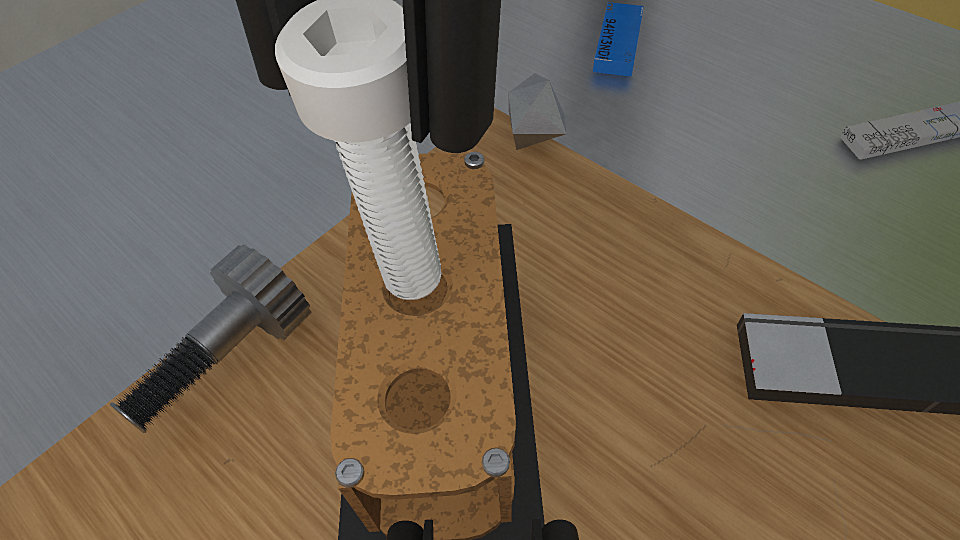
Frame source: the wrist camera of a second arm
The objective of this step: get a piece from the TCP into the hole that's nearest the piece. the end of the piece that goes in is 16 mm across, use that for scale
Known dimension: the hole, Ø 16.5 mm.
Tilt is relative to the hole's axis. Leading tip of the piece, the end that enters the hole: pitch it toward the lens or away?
Toward the lens

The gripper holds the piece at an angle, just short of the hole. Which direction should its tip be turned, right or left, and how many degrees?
Left, 2 degrees

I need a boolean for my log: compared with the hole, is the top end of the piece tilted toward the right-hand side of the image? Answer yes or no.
no

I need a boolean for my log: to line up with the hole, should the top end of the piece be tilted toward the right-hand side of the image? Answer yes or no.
yes

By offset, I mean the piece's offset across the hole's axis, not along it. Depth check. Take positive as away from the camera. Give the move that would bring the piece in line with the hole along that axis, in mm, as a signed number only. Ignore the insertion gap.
+1
